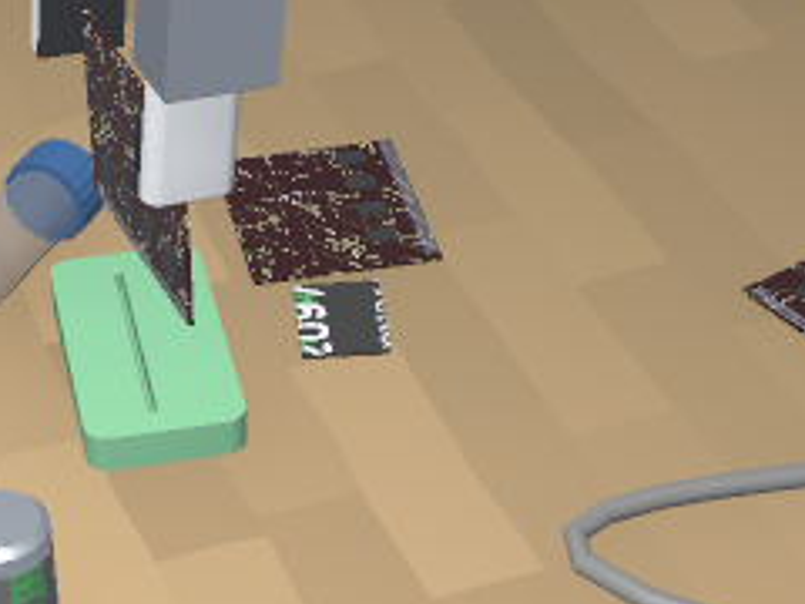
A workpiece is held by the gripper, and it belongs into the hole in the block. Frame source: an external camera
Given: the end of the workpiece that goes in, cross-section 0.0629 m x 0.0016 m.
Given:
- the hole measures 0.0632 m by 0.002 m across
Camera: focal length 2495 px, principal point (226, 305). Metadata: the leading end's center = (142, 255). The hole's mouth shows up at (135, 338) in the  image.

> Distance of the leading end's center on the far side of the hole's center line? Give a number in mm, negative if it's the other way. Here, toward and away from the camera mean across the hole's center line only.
-20.7

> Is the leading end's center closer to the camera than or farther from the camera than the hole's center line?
closer

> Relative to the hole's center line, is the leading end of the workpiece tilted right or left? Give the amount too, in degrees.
0°

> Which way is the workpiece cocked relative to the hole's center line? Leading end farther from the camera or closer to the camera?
farther

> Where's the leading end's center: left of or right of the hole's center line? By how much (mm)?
3.3 mm right

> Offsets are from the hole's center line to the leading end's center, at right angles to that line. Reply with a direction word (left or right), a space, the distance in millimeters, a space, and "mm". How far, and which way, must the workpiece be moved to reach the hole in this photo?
left 3.3 mm

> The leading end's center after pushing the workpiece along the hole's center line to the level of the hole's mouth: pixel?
(151, 385)

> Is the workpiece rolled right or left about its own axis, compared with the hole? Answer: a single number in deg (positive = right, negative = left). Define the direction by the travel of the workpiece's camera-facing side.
13

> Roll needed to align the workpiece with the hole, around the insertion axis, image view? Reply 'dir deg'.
cw 13

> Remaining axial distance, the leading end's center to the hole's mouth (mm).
41.2 mm

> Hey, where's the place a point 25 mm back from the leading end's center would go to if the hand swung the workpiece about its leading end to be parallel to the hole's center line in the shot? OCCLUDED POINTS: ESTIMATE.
(137, 172)

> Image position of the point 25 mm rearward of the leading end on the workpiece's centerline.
(137, 173)

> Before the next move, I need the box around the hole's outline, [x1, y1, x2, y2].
[115, 272, 156, 409]
